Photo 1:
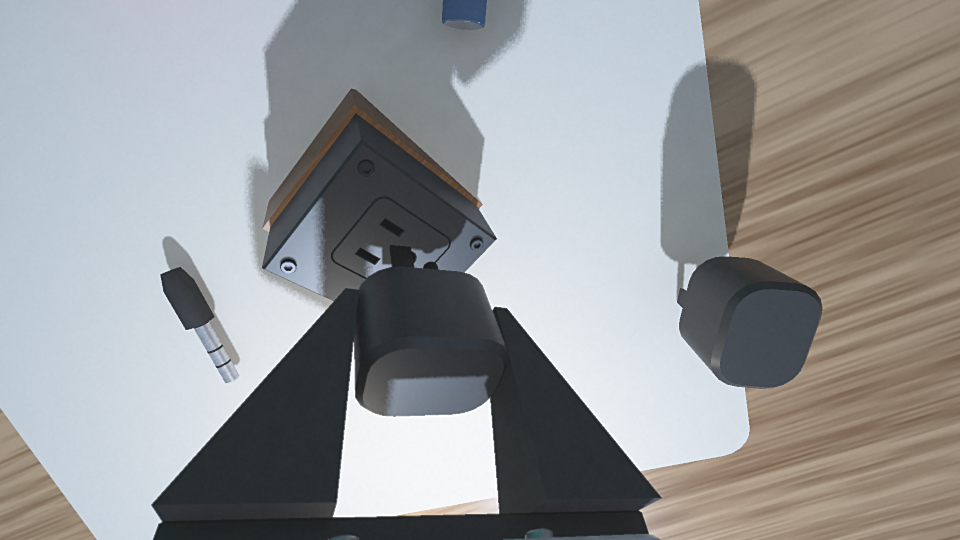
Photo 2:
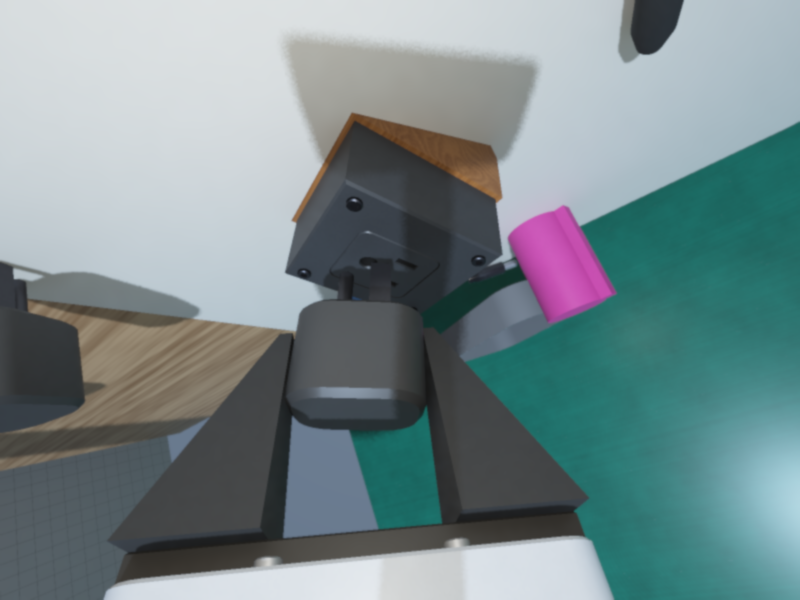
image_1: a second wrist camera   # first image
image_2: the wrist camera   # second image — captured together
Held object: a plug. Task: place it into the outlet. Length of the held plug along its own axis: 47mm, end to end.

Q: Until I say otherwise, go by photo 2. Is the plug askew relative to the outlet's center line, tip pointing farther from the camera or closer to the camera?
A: farther
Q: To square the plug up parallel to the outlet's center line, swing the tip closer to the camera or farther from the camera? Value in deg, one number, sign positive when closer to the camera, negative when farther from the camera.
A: 4
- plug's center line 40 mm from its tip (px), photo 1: (430, 363)
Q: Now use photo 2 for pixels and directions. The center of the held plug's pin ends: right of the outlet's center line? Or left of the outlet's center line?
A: left
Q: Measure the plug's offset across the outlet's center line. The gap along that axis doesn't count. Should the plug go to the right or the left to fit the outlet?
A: It should go to the right.
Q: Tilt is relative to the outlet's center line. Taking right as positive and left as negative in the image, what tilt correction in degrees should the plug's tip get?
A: 2°
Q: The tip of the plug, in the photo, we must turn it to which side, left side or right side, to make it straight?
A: right
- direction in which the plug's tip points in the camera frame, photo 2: [0.00, -0.82, 0.58]
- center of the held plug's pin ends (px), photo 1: (412, 264)
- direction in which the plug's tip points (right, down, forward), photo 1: [-0.22, -0.61, 0.76]
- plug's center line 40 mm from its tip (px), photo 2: (357, 391)
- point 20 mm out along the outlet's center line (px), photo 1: (401, 287)
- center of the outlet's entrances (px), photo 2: (383, 268)
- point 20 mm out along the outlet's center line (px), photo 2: (379, 320)
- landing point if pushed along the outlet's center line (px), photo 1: (409, 256)
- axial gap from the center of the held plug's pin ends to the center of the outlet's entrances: 5 mm
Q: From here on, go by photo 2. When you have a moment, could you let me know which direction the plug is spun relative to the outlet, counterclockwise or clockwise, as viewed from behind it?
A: Counterclockwise
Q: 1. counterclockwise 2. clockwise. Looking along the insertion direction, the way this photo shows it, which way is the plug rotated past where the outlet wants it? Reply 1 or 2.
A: 1
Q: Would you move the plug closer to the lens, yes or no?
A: No
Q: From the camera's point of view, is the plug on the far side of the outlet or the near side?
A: The near side
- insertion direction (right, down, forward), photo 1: [-0.27, -0.56, 0.78]
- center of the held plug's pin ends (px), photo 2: (364, 275)
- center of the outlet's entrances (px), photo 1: (392, 249)
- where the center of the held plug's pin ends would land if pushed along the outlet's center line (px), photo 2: (366, 263)
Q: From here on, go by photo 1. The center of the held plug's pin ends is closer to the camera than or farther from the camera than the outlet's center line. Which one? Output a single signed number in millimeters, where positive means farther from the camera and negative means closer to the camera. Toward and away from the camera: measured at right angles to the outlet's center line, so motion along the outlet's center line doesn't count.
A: 4
